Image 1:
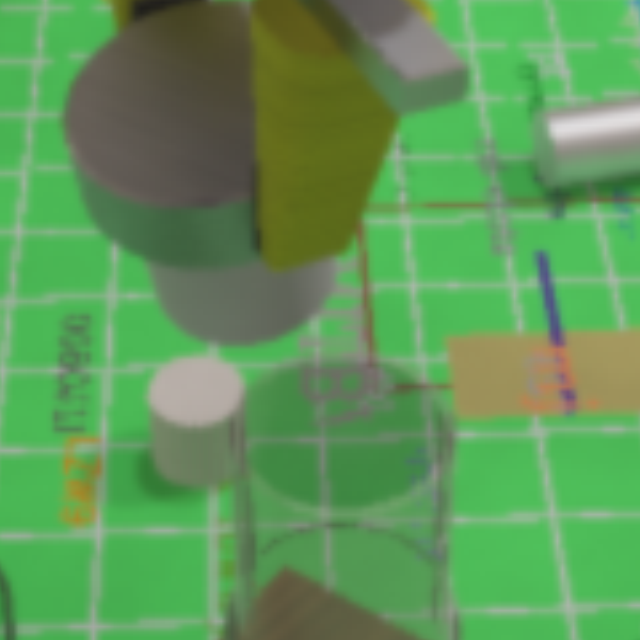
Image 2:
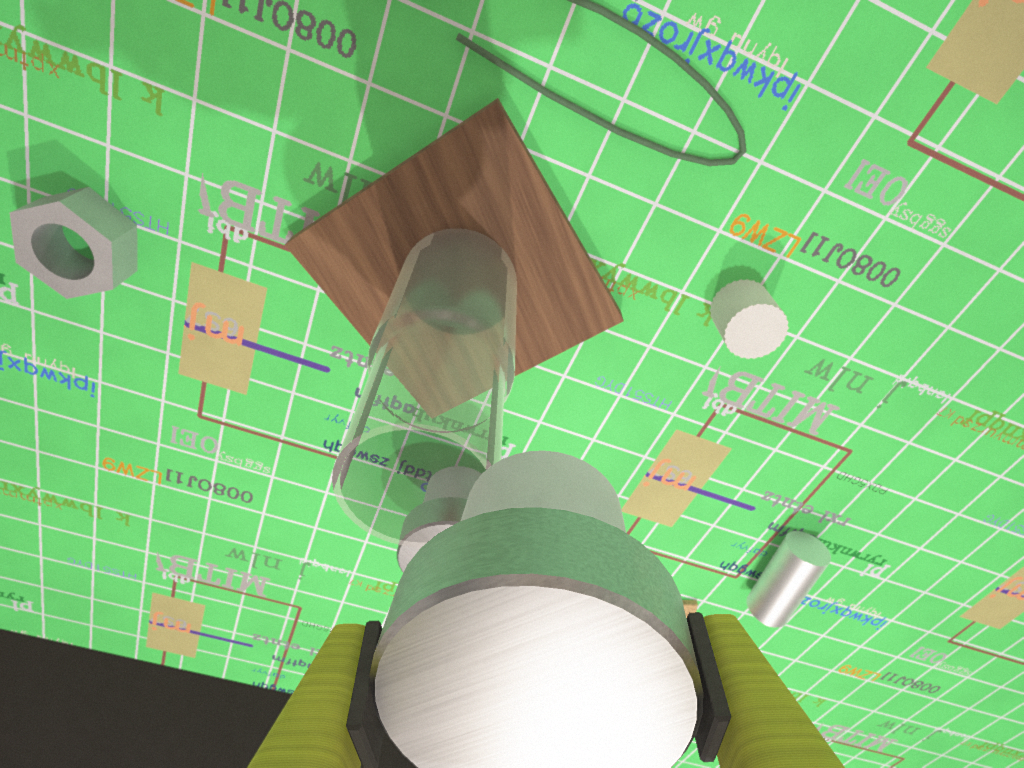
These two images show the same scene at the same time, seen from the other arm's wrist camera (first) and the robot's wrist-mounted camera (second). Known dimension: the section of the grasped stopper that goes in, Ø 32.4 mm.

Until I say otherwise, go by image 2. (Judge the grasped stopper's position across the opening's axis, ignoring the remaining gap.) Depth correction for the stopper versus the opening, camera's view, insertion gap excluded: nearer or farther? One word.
farther

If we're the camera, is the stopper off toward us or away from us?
toward us

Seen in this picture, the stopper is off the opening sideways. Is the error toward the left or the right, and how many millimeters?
Toward the right, 26.7 mm

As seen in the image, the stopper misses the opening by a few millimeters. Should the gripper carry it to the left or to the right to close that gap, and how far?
To the left, 26.7 mm

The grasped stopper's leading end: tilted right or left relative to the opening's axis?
right

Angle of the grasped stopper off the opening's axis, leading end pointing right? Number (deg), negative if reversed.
4

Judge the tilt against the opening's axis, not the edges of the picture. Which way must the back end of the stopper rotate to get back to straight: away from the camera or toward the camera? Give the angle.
Away from the camera, 8°
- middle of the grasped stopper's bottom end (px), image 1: (246, 274)
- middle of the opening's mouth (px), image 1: (342, 429)
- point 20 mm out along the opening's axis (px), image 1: (342, 340)
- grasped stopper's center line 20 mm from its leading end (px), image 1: (228, 193)
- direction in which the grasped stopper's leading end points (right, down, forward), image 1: [0.12, 0.72, 0.68]
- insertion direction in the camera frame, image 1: [0.00, 0.80, 0.60]
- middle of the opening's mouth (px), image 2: (416, 489)
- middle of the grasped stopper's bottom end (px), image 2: (543, 517)
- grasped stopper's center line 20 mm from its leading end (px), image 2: (539, 590)
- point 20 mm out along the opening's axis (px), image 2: (400, 562)
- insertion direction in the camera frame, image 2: [0.02, -0.55, 0.83]
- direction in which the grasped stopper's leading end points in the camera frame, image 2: [0.08, -0.42, 0.91]
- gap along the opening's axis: 12.8 mm
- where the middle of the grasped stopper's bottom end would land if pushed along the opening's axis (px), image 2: (541, 473)
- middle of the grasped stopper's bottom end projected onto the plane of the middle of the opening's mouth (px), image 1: (248, 330)

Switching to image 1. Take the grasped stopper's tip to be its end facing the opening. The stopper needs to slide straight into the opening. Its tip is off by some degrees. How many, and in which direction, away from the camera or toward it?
7 degrees, away from the camera.
